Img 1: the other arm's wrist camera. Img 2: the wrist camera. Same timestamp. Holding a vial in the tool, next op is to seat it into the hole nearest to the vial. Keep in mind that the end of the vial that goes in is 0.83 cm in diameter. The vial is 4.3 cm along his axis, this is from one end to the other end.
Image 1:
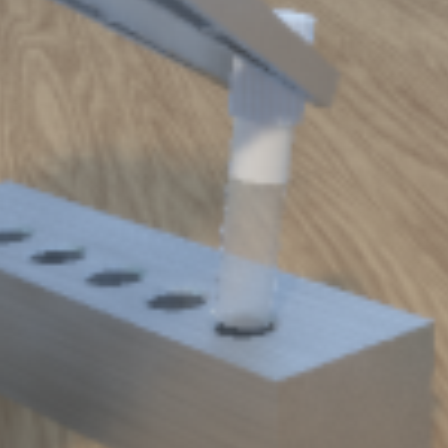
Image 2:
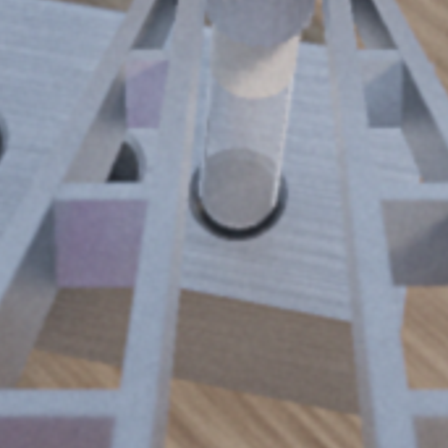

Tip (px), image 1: (241, 321)
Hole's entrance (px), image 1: (244, 324)
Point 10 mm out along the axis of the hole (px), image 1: (242, 258)
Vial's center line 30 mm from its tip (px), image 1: (265, 113)
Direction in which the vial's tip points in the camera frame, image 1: [-0.12, 0.93, 0.35]
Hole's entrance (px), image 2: (237, 193)
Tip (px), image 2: (237, 196)
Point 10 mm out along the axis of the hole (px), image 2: (236, 143)
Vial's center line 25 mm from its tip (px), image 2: (255, 37)
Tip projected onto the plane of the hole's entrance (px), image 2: (237, 199)
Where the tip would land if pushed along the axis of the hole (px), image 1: (241, 325)
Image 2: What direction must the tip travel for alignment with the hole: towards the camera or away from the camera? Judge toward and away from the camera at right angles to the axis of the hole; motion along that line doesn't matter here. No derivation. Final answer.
Away
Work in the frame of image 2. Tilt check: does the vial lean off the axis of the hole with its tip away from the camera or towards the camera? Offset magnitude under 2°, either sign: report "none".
Towards
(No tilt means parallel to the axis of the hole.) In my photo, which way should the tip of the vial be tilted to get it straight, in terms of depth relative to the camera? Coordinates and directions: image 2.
Away from the camera
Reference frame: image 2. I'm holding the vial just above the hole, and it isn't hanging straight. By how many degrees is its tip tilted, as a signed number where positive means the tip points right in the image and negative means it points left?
-5°
